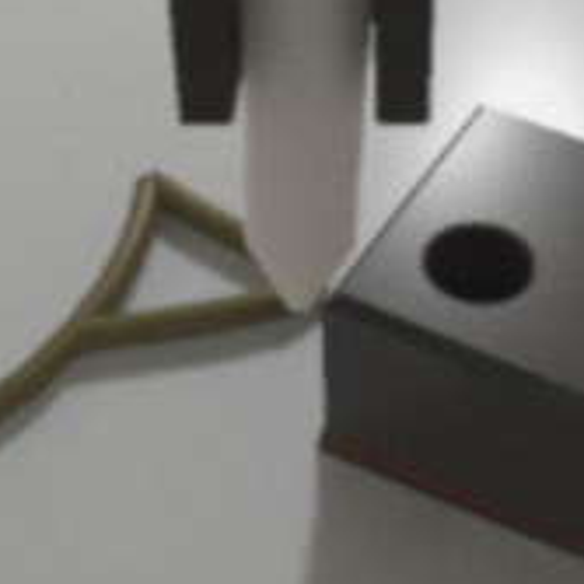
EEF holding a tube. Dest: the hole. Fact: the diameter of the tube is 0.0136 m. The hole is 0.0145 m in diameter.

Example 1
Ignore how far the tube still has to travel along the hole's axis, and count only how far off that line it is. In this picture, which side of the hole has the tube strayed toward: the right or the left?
It has strayed toward the left.

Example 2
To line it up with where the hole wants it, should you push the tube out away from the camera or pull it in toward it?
Push out

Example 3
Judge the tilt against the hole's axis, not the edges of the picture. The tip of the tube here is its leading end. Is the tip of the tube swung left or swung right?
It's swung left.

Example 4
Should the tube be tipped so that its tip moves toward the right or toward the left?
Its tip should move toward the right.
